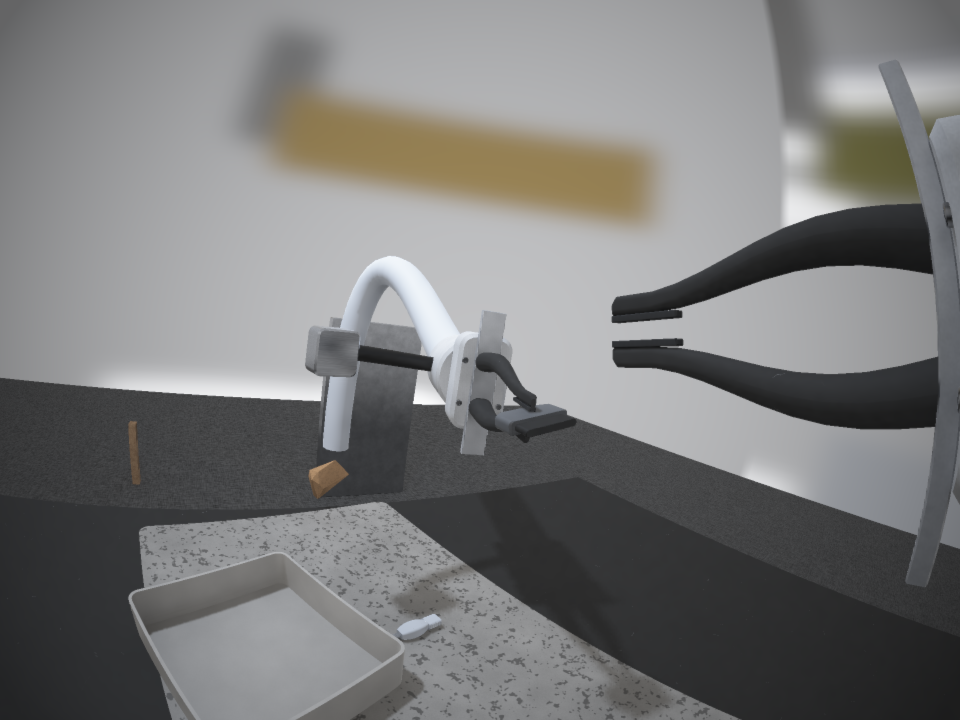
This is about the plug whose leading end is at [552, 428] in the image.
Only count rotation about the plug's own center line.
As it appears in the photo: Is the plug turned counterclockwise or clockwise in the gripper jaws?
Counterclockwise

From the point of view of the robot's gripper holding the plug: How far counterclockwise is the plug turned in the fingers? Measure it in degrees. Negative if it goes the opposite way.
-13

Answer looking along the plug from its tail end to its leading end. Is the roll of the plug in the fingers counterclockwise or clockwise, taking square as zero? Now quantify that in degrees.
Clockwise, 13°
